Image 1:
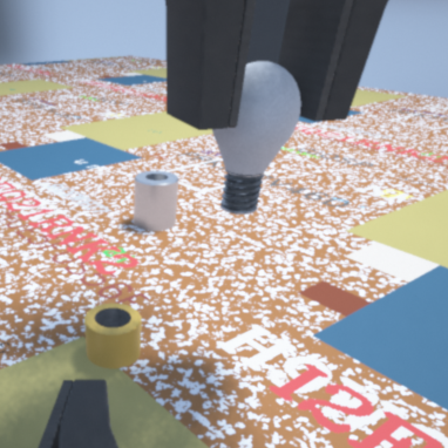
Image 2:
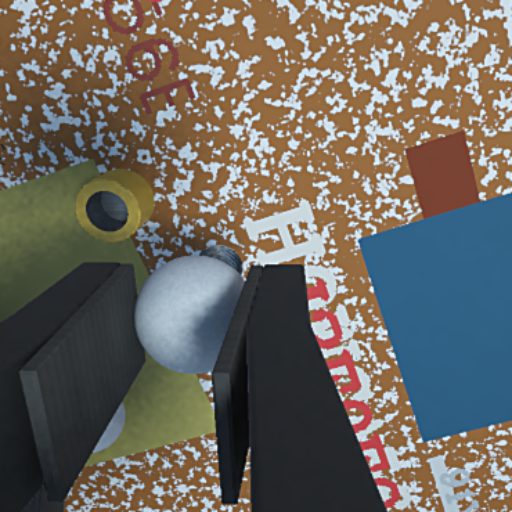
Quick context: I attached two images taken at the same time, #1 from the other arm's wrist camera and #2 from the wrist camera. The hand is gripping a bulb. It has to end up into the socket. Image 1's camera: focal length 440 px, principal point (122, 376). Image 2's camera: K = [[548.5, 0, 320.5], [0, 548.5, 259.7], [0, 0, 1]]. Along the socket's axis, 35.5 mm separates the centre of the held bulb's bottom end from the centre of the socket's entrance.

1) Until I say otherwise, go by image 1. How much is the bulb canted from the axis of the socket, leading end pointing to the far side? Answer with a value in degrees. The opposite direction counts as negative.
0
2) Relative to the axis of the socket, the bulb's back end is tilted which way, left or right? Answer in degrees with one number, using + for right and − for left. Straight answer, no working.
0
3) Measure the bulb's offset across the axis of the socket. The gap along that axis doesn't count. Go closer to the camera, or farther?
Closer.
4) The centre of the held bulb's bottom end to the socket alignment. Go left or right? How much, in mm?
39.3 mm left
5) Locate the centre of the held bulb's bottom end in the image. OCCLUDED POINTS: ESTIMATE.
(238, 208)
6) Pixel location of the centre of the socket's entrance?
(112, 317)
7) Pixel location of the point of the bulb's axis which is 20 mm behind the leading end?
(250, 139)
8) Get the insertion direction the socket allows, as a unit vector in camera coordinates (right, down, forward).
[0.00, 0.76, 0.65]
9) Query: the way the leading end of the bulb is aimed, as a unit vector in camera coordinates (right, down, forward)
[0.00, 0.76, 0.65]
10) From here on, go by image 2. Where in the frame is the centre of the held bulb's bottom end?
(220, 266)
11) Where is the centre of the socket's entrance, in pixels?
(107, 211)
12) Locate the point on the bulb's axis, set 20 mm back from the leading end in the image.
(202, 300)
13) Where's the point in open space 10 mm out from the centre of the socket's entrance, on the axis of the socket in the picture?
(94, 221)
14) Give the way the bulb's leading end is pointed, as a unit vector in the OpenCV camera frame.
[0.02, -0.36, 0.93]
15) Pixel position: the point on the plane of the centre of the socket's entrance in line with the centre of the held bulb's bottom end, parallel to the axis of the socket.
(241, 223)
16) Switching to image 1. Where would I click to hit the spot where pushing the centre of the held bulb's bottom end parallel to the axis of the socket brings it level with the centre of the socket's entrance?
(222, 304)
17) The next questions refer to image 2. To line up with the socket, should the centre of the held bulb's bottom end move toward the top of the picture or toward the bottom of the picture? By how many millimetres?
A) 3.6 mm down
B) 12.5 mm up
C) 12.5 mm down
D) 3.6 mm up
D
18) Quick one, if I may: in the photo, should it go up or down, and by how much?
Up, 3.6 mm
